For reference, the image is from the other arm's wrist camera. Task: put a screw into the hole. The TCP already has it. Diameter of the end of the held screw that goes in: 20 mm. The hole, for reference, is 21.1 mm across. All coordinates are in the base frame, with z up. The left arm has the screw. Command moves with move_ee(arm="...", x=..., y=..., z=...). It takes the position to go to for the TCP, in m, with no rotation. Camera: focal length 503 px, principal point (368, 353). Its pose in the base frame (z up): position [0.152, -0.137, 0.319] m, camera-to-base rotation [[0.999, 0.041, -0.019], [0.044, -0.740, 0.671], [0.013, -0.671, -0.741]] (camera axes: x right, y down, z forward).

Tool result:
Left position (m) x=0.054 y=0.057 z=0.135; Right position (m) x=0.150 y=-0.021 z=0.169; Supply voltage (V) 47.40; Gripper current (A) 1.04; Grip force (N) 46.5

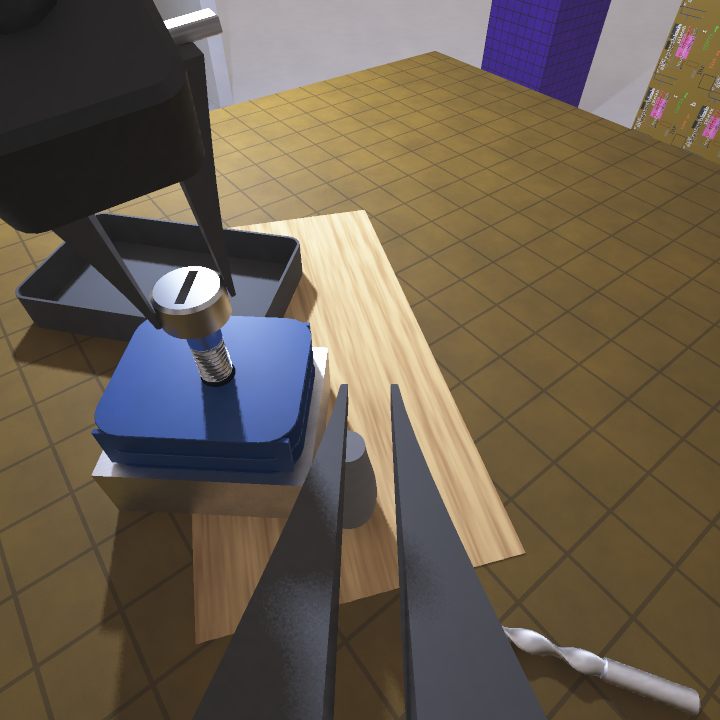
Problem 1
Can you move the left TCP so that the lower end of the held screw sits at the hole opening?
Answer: move_ee(arm="left", x=0.055, y=0.055, z=0.135)
